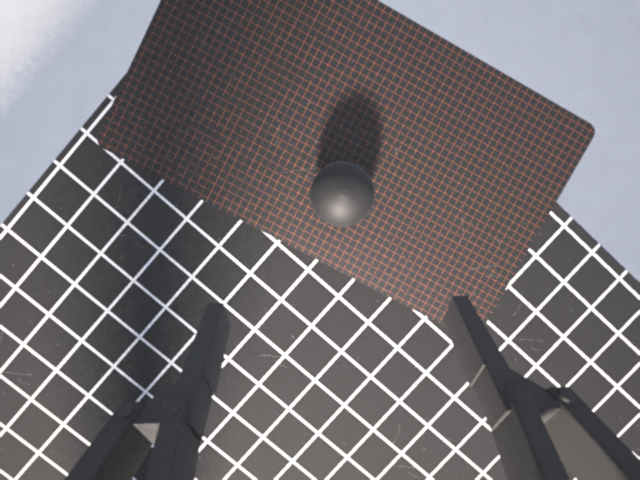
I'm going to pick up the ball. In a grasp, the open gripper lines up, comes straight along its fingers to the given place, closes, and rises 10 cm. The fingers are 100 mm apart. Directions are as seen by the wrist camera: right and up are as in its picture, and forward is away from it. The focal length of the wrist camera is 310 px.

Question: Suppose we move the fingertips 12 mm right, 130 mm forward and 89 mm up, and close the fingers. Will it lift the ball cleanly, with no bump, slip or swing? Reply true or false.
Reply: false

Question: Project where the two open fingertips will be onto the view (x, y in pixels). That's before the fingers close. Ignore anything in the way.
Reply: (285, 176) and (399, 173)

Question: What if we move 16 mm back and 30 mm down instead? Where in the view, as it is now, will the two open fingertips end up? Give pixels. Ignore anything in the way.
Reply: (215, 398) and (462, 389)

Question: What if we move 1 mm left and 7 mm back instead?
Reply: (220, 319) and (452, 312)
